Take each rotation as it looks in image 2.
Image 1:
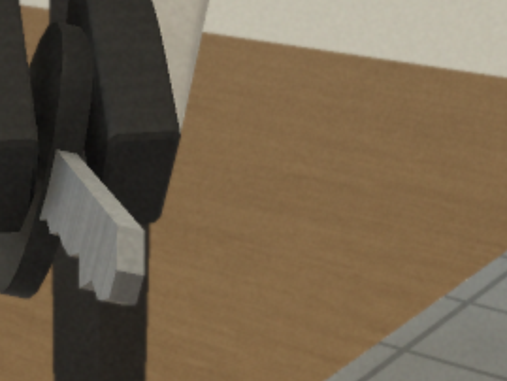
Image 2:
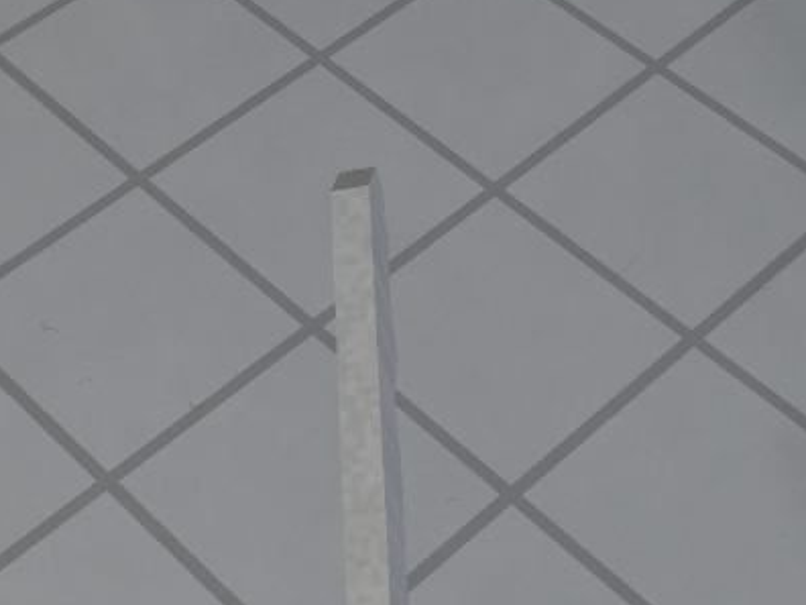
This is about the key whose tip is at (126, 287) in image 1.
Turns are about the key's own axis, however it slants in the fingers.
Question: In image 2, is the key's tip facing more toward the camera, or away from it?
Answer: Away
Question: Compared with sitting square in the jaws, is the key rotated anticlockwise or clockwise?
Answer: Anticlockwise
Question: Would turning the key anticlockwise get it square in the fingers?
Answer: No
